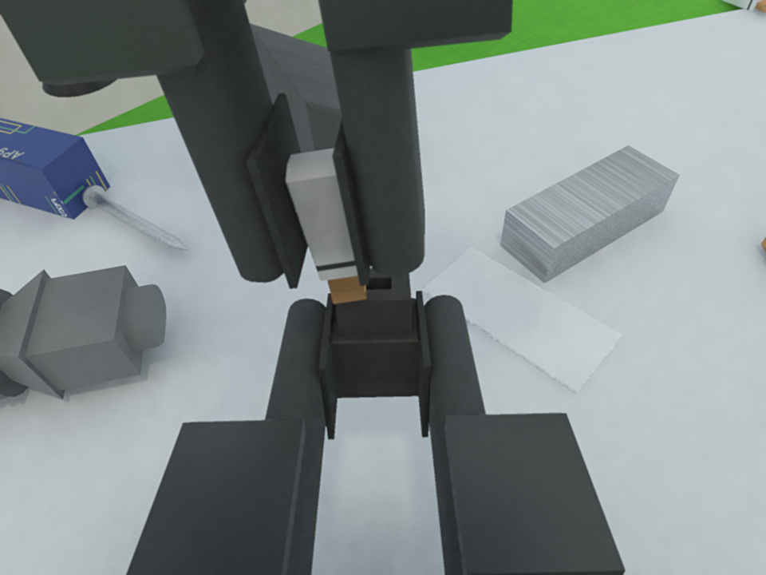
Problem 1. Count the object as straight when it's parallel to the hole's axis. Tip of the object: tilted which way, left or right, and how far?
6° to the right
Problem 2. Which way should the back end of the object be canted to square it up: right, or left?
It should be canted right.
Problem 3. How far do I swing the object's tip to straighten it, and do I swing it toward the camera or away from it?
9°, toward the camera
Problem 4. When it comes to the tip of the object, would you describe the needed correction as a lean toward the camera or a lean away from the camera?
Toward
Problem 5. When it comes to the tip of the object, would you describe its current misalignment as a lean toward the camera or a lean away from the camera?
Away
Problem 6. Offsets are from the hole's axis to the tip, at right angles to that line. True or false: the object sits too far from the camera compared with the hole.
False
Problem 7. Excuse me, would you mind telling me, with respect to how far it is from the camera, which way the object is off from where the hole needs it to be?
Too near the camera
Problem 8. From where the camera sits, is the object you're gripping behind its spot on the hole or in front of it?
In front
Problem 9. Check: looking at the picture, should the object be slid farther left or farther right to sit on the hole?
Farther right
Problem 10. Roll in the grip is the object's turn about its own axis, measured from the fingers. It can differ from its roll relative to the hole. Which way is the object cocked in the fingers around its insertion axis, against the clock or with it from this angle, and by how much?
Against the clock, 9°
